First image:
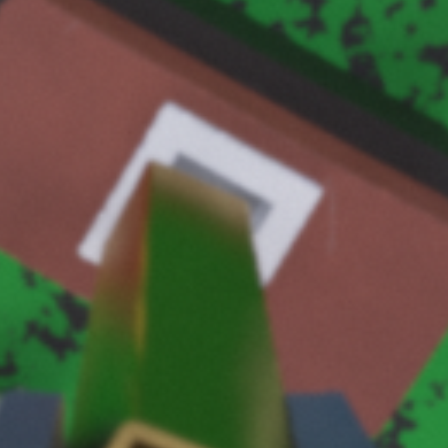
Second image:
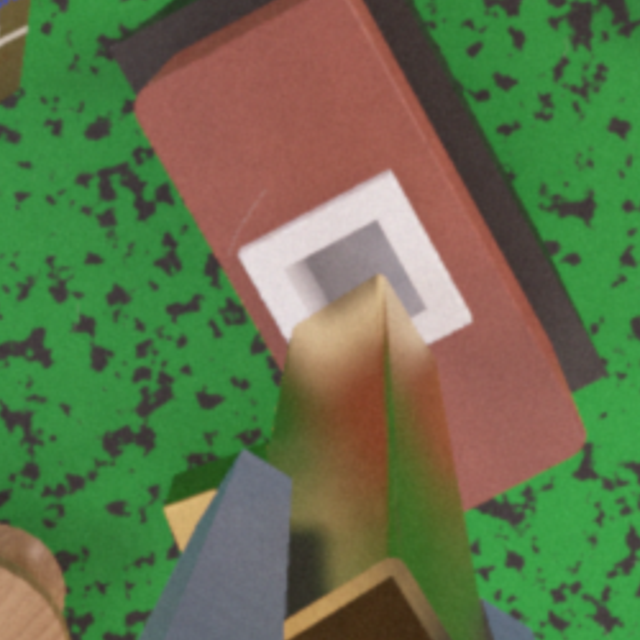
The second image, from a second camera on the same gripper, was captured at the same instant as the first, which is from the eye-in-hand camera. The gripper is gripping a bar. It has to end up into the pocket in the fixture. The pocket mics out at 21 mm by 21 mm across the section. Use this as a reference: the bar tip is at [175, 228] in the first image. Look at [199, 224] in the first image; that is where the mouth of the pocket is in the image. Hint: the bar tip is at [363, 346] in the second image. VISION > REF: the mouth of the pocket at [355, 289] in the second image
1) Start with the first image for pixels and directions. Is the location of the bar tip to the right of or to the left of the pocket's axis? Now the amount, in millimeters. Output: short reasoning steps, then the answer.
Leading end at [175, 228], pocket at [199, 224]
Gap along the axis ≈ 15.5 mm
Pushed straight in, it lands at [179, 208]
Its miss has a component of 19.5 px to the left
Scale that way ≈ 5.31 px/mm
Offset = 19.5 / 5.31 = 3.7 mm
Answer: left, 3.7 mm

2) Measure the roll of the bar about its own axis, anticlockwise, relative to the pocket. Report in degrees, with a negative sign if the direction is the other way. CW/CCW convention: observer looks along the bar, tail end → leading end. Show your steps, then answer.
Across its leading end, its midline runs from [123, 204] to [225, 251]
Matched to the pocket, that would run from [125, 201] to [224, 254]
So it's rolled about 3° anticlockwise
Answer: 3

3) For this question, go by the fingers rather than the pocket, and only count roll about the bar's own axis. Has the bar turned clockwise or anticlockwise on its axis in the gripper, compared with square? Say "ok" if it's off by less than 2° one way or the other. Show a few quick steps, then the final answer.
Across its leading end, its midline runs from [123, 204] to [225, 251]
Square in the fingers, that would run from [118, 228] to [232, 228]
So it's rolled about 26° clockwise
Answer: clockwise

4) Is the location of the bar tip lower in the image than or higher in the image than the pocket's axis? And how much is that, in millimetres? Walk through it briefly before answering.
Leading end at [175, 228], pocket at [199, 224]
Gap along the axis ≈ 15.5 mm
Pushed straight in, it lands at [179, 208]
Its miss has a component of 15.7 px toward the top of the picture
Scale that way ≈ 5.07 px/mm
Offset = 15.7 / 5.07 = 3.1 mm
Answer: higher, 3.1 mm

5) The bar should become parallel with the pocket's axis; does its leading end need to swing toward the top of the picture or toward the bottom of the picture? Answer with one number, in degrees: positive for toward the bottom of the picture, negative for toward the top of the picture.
5

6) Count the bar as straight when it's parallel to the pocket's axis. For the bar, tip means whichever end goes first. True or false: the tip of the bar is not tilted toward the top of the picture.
False
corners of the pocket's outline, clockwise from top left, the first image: [178, 150], [275, 204], [219, 295], [123, 242]
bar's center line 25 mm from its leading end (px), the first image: [174, 280]
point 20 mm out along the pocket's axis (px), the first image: [194, 252]
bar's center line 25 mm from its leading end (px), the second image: [363, 401]
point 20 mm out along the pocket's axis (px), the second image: [355, 333]
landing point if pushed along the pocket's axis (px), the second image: [363, 311]

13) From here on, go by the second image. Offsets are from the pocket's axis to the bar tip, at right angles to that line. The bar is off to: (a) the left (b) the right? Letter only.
b

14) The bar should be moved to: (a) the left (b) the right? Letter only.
a

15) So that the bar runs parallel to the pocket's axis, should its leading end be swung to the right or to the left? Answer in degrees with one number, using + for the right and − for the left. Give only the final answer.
0

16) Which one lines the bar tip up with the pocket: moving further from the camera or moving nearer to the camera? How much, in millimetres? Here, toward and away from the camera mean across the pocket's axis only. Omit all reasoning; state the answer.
nearer, 4.6 mm

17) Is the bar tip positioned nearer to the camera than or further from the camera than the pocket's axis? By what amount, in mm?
further, 4.6 mm
